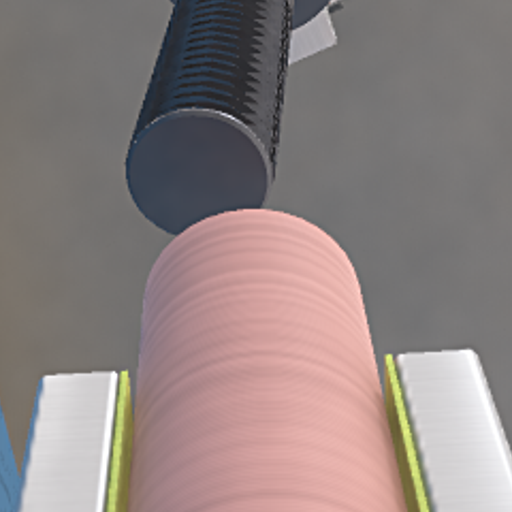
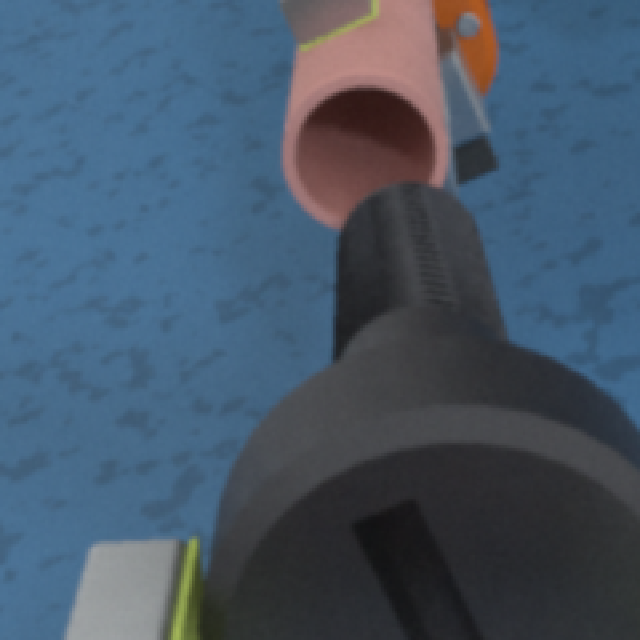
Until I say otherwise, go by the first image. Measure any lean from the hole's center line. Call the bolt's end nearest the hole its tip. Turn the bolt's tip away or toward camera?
toward
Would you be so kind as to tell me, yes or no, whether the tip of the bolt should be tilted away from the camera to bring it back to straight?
No
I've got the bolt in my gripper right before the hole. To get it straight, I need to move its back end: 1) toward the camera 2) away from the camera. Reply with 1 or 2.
2
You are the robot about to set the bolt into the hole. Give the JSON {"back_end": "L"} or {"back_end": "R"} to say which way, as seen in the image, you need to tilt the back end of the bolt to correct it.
{"back_end": "L"}
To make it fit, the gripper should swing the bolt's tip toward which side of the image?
Right
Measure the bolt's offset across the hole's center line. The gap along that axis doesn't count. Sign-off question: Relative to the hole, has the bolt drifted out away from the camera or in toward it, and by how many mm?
In toward the camera, 3.7 mm
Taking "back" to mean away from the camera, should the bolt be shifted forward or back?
back
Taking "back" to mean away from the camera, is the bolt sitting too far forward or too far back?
too far forward
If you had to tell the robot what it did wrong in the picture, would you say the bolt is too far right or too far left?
I'd say it's too far left.
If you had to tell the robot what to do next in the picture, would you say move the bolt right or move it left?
I'd say move it right.
